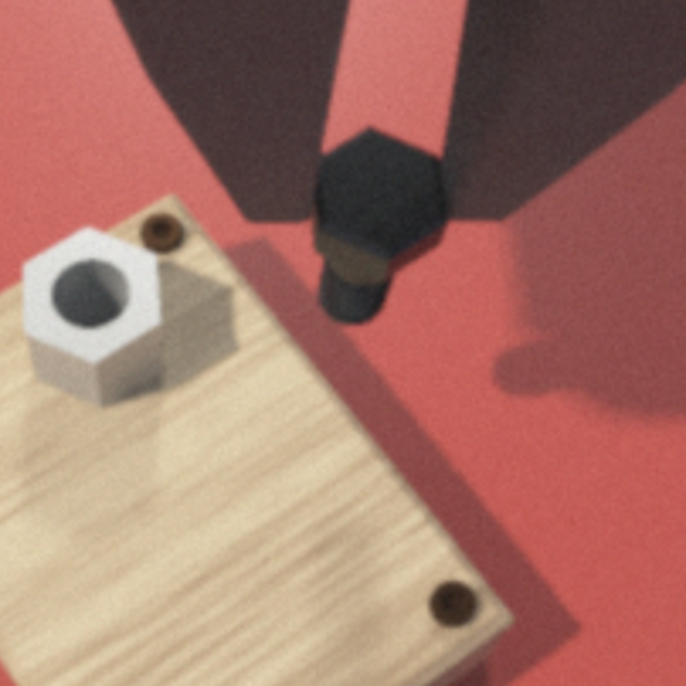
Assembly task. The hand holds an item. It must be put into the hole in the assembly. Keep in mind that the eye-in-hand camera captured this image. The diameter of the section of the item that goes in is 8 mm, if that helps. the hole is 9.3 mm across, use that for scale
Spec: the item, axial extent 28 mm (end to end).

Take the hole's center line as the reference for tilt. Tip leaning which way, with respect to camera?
Away from the camera.

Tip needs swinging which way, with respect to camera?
Toward the camera.

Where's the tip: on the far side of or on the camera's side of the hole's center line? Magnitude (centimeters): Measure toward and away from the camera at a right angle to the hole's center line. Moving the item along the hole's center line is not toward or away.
camera's side, 0.2 cm

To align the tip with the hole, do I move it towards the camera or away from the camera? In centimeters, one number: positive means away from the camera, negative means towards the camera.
0.2

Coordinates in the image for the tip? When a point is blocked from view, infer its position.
(351, 295)

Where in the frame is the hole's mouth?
(90, 293)

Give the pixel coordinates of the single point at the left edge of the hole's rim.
(50, 293)

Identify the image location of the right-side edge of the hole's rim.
(130, 293)

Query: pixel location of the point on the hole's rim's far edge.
(92, 258)

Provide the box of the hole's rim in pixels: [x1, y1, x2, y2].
[50, 258, 130, 329]

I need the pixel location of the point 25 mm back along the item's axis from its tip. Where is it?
(377, 200)

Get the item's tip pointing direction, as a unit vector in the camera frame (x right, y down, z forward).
[0.00, 0.27, 0.96]

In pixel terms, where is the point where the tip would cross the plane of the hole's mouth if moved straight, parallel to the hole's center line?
(348, 312)

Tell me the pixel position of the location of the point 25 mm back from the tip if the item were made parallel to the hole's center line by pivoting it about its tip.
(374, 171)
